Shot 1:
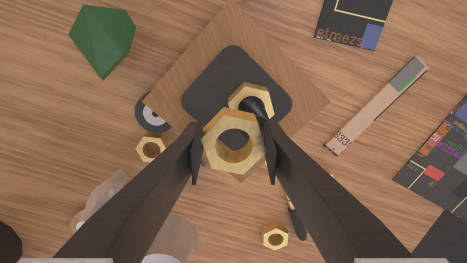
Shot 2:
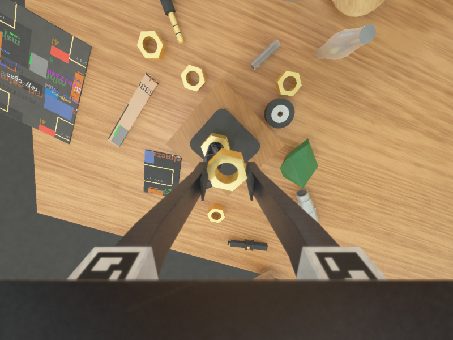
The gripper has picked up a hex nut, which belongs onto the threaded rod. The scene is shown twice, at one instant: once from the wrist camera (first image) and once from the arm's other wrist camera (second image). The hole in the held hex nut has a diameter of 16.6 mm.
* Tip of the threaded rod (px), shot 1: [256, 130]
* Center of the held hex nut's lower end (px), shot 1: [232, 135]
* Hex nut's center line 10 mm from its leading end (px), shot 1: [233, 143]
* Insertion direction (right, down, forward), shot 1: [-0.01, -0.37, 0.93]
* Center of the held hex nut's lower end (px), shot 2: [227, 165]
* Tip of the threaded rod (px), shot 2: [212, 163]
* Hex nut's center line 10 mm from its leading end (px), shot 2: [227, 171]
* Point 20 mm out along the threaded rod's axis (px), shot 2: [210, 173]
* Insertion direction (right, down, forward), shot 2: [0.01, -0.39, 0.92]
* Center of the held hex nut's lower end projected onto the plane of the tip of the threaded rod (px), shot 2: [227, 163]
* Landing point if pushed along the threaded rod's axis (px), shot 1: [232, 130]

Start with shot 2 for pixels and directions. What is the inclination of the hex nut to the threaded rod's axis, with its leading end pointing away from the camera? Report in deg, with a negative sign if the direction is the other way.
-2

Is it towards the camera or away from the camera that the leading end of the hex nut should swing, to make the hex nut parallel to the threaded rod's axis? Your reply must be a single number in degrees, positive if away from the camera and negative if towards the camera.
2

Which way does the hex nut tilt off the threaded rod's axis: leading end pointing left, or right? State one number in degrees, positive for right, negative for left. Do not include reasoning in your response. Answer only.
2

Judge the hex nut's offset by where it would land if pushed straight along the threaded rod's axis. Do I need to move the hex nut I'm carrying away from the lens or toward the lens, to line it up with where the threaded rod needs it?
I need to move it away from the lens.

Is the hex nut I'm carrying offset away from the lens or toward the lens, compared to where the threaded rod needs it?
It's offset toward the lens.

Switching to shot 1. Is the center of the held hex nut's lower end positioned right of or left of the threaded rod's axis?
Left

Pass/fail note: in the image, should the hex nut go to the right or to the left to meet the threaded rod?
To the right
